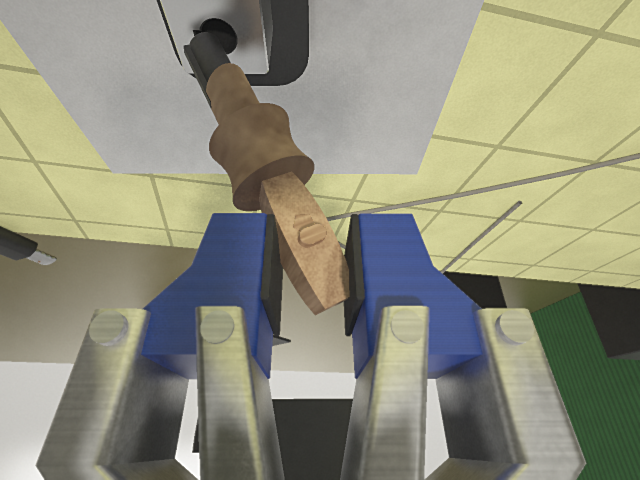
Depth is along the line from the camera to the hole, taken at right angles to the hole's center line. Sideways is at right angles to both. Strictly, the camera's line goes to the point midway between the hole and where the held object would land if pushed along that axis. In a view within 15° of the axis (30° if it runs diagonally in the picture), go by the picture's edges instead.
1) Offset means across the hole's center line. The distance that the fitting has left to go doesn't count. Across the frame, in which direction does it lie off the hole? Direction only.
left
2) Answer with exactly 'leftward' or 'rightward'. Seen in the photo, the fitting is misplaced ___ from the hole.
leftward
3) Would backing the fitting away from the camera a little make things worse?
Yes
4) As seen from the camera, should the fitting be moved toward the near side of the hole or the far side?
near
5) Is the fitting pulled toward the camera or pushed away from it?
pushed
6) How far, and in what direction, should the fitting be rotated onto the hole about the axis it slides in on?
10 degrees counterclockwise
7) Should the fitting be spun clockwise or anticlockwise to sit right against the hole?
anticlockwise
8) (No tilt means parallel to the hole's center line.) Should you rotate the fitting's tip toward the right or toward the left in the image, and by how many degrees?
Toward the right, 30°
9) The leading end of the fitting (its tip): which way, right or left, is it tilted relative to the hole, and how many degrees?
Left, 30°
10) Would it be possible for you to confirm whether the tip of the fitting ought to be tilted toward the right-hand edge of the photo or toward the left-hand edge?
It ought to be tilted toward the right-hand edge.
